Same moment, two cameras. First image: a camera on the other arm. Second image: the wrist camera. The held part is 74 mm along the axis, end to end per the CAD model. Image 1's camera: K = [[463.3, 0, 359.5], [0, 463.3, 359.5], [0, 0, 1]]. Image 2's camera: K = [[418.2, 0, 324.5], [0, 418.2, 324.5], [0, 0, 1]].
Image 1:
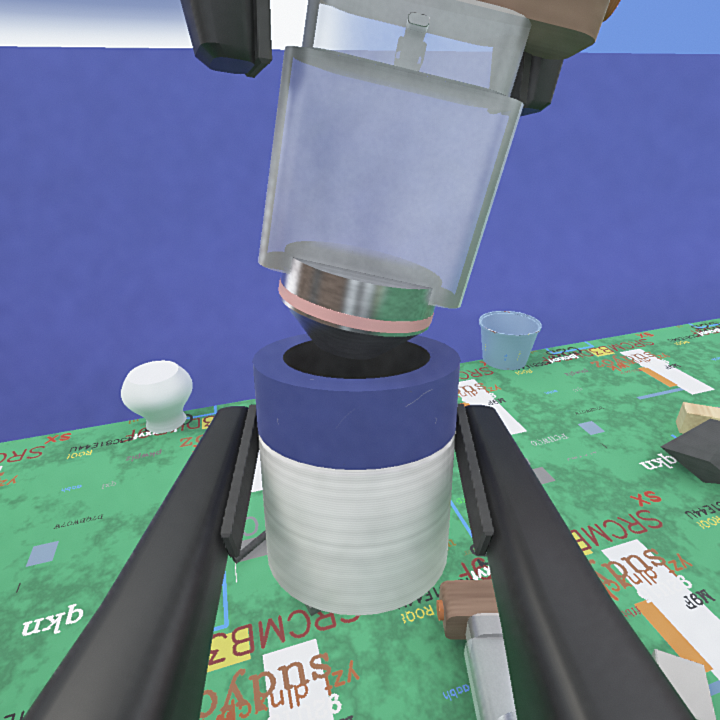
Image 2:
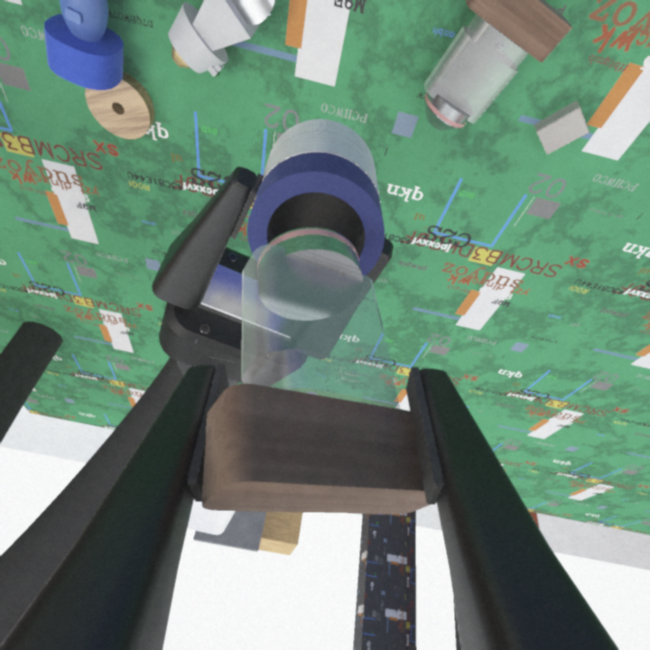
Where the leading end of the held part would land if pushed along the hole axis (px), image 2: (306, 242)
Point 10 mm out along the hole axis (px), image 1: (356, 306)
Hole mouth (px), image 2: (315, 239)
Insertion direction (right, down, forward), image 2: [0.03, -0.67, 0.74]
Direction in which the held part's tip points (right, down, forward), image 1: [-0.21, 0.89, 0.40]

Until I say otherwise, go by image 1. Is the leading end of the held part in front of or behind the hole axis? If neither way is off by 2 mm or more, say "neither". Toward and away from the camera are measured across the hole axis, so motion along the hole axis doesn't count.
In front

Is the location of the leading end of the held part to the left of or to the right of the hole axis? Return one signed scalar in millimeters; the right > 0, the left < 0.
-2

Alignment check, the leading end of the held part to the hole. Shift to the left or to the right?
Right
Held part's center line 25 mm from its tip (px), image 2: (313, 311)

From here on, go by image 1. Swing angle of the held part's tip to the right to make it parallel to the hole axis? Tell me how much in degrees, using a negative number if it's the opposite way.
+12

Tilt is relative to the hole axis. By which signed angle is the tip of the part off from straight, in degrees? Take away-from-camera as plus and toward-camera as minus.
+6°

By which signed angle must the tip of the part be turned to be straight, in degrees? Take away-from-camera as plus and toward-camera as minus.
-6°
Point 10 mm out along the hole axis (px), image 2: (314, 256)
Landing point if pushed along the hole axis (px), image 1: (347, 357)
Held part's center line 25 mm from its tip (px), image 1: (374, 217)
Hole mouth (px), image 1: (356, 354)
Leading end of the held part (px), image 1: (347, 343)
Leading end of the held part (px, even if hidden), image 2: (306, 247)

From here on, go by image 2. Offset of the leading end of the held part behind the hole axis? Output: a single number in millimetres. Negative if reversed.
+2

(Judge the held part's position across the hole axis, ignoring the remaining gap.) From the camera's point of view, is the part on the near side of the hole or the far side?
The far side.
